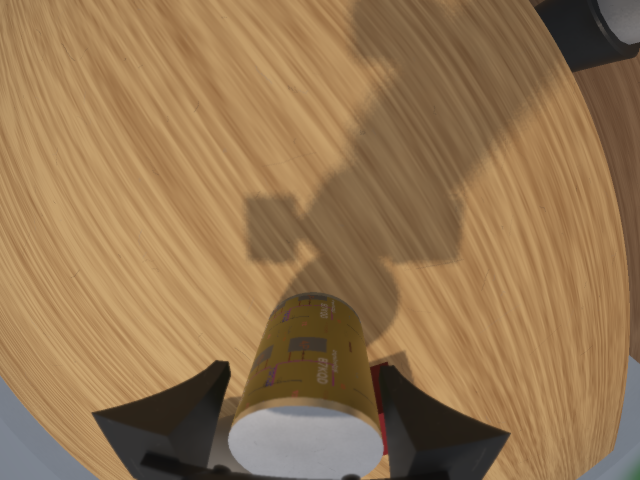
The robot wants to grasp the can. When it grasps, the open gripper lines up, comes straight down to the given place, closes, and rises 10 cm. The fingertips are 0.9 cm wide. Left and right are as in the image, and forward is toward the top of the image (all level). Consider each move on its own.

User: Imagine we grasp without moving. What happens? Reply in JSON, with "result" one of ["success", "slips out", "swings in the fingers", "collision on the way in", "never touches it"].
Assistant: {"result": "slips out"}

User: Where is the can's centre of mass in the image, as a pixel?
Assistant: [310, 382]

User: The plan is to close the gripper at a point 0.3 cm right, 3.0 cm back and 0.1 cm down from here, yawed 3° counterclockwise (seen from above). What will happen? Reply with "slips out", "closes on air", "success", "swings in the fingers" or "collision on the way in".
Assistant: collision on the way in

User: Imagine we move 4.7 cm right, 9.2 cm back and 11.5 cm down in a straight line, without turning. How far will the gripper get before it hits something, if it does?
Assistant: About 1.3 cm
